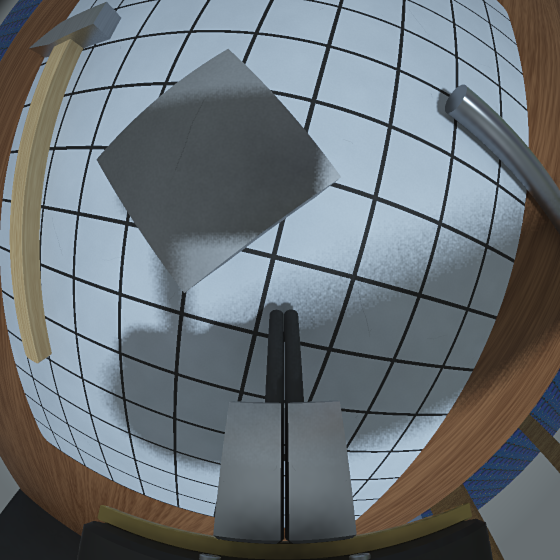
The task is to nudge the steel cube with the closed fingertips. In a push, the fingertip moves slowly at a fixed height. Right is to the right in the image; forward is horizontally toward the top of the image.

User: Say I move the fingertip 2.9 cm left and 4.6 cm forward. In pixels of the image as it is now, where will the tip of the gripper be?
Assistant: [222, 225]

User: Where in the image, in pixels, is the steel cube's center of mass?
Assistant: [222, 175]

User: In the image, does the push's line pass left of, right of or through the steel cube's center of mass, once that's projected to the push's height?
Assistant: Left of it

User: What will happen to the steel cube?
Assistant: It slides, and turns clockwise by about 20° (seen from above).

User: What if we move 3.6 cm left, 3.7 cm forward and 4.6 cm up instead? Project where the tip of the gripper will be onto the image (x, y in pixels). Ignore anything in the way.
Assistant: [163, 257]

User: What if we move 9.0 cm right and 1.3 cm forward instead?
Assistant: [445, 293]
